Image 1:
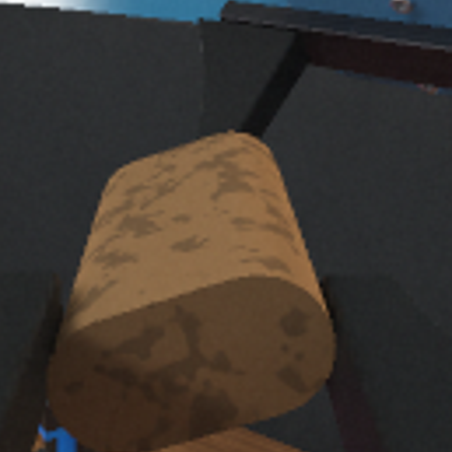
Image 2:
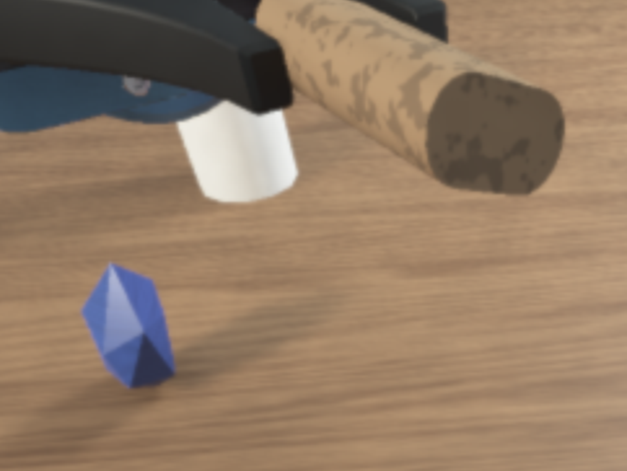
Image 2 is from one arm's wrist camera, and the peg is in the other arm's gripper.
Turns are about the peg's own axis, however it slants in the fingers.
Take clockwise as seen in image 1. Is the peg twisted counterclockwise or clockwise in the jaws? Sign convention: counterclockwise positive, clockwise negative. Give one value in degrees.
19
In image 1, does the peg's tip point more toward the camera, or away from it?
away
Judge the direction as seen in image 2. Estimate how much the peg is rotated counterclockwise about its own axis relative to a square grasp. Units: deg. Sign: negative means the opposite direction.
-19
